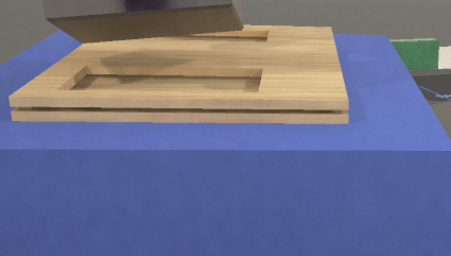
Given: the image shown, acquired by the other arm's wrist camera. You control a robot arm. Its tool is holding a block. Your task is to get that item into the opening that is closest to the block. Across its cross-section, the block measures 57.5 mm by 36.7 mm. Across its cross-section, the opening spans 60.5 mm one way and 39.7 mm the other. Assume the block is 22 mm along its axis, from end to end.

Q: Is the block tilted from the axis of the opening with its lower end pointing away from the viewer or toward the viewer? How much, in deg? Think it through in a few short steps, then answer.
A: If it were straight, the block would be seen about 82° from end-on
It's seen about 103° from end-on
Its upper end leans 103 - 82 = 21° away from the viewer, so its lower end points toward the viewer
=> 21° toward

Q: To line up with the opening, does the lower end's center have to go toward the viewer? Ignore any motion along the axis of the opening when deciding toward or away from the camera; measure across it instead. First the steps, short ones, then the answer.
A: Lower end at [152, 26], opening at [168, 78]
Gap along the axis ≈ 15.2 mm
Pushed straight in, it lands at [156, 71]
Its miss has a component of 6.7 px away from the viewer
Scale that way ≈ 0.59 px/mm
Offset = 6.7 / 0.59 = 11.4 mm
=> yes

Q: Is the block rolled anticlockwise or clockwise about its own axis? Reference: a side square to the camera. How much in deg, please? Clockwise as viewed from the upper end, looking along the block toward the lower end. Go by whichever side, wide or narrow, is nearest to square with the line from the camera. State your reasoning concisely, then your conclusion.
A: Across its lower end, its midline runs from [66, 33] to [236, 19]
Square to the camera, that would run from [63, 30] to [236, 22]
So it's rolled about 10° clockwise
=> 10° clockwise

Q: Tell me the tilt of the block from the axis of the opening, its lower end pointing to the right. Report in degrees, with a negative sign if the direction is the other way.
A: 3
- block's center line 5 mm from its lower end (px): [150, 11]
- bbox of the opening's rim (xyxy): [56, 65, 263, 92]
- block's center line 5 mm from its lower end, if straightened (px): [151, 11]
